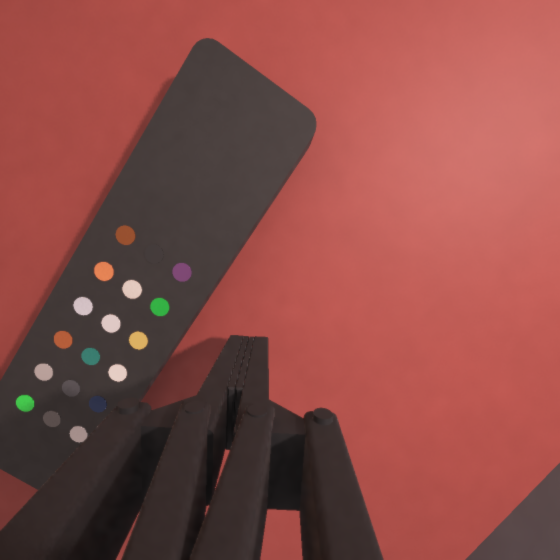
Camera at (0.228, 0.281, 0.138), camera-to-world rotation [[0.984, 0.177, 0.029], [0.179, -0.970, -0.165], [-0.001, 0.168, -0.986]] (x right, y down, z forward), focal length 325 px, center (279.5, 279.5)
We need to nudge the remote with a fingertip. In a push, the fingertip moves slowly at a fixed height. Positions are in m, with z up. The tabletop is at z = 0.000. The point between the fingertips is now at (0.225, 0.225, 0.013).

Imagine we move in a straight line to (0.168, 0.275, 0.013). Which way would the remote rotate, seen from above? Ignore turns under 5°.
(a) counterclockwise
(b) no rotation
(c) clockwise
a

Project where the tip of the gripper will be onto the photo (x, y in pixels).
(121, 210)
